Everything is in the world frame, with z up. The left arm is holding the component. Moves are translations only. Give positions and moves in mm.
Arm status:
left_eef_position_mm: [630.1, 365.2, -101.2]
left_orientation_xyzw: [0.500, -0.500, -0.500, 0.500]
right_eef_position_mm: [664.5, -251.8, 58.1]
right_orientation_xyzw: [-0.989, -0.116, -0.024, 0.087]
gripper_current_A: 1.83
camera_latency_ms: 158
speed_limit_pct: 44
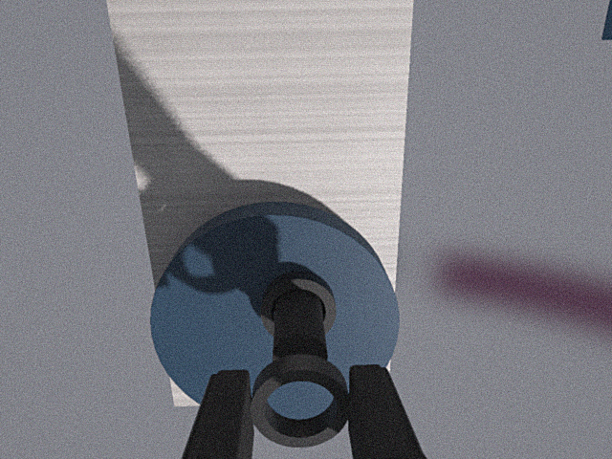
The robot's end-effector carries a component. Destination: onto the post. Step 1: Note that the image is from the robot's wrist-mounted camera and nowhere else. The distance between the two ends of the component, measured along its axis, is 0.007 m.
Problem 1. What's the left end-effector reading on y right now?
365.2 mm
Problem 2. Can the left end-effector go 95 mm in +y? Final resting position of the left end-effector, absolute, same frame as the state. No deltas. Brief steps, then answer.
Now at [630.1, 365.2, -101.2]
Move by [0.0, 95.0, 0.0]
x: 630.1 + 0.0 = 630.1
y: 365.2 + 95.0 = 460.2
z: -101.2 + 0.0 = -101.2
So: [630.1, 460.2, -101.2]
